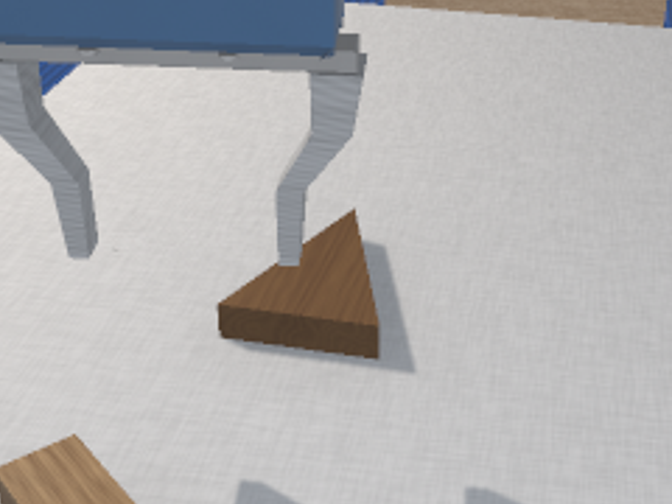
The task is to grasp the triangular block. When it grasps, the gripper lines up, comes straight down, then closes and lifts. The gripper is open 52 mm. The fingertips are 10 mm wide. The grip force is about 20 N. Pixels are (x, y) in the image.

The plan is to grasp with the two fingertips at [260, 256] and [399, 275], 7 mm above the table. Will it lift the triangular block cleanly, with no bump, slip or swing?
Yes
